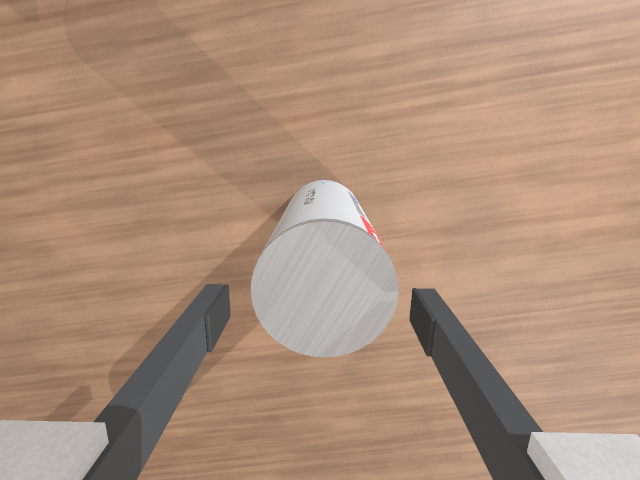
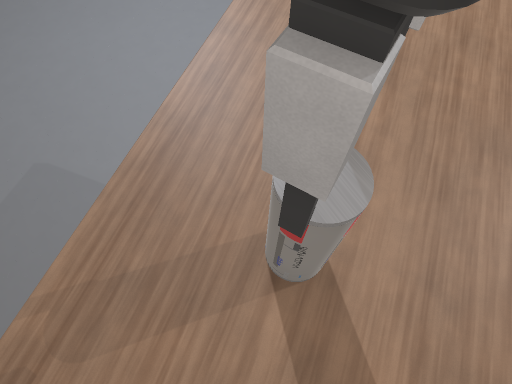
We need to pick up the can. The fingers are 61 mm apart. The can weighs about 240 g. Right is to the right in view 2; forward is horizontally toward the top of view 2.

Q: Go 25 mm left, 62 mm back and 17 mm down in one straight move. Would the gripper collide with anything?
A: Yes.
